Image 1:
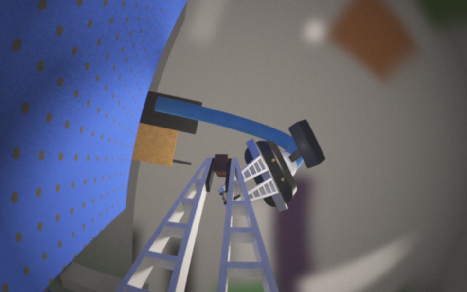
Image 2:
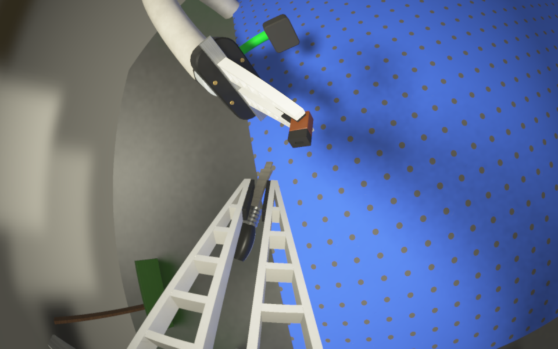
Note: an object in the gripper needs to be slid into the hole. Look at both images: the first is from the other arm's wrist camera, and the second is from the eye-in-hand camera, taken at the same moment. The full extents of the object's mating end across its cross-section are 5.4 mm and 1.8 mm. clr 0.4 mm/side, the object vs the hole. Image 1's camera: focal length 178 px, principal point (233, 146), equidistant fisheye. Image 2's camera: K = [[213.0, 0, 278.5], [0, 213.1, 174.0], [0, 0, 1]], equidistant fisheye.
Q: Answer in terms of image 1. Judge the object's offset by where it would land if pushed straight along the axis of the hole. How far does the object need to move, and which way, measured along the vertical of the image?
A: 20.3 mm toward the top
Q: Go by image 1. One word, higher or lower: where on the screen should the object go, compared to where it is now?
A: higher
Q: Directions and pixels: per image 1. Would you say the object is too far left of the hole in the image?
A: Yes
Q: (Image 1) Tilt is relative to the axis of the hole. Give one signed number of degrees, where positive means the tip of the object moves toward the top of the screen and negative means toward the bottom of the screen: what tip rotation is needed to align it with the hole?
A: -7.5
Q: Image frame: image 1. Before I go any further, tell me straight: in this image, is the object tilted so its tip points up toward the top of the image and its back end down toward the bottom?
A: Yes
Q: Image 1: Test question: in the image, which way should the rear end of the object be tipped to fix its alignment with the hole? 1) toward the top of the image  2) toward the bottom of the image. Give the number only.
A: 1
